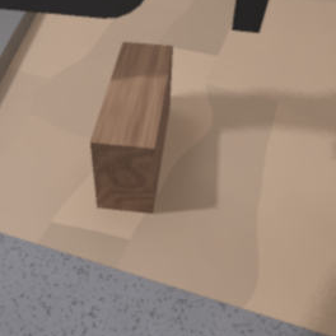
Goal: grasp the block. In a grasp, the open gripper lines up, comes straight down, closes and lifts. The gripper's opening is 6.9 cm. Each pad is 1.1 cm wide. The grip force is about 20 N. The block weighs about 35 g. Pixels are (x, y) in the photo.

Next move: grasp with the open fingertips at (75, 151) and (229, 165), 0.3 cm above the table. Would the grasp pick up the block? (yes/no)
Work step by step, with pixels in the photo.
Way in: clear.
The fingers overlap it by 3.4 cm from their tips.
Width at the pads: 2.3 cm
Once gripped, the pads press on it head-on.
Weight: about 35 g
Center of mass: (136, 122), 0.6 cm horizontally from the middle of where it's gripped
The pads can hold that.
Answer: yes
